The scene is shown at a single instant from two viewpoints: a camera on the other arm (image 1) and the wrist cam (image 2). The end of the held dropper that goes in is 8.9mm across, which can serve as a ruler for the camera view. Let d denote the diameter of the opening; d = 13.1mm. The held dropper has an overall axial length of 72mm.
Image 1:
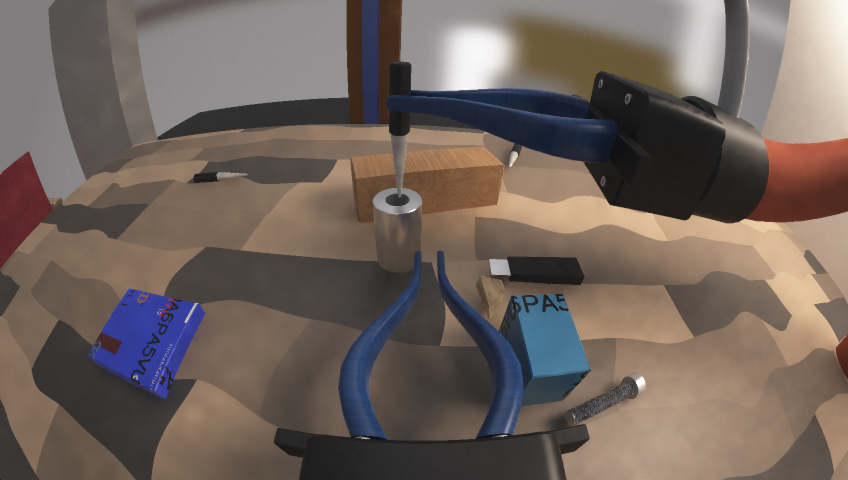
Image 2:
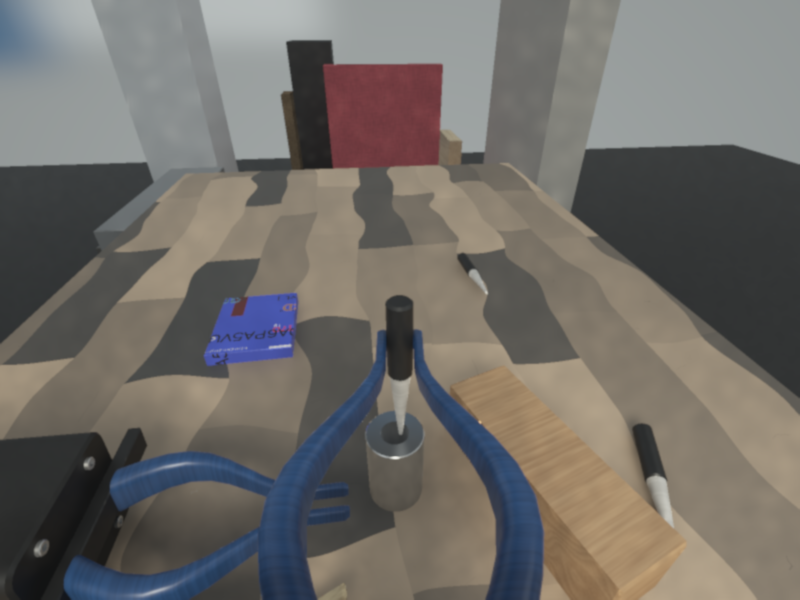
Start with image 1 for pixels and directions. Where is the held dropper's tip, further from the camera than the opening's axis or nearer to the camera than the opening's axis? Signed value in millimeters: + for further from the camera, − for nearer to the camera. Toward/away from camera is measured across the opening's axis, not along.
2.4
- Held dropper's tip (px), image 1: (399, 196)
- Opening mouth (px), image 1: (397, 199)
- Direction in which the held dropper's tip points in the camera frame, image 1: [-0.05, 0.78, 0.62]
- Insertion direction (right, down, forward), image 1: [-0.05, 0.78, 0.62]
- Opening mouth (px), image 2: (394, 432)
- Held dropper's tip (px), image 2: (400, 432)
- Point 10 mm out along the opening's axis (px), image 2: (394, 417)
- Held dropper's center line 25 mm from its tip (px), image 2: (400, 394)
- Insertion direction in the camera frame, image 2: [0.00, 0.82, 0.57]
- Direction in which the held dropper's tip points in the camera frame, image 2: [0.00, 0.82, 0.57]
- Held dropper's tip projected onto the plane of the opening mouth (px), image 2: (400, 433)
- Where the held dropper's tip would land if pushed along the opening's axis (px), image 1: (399, 197)
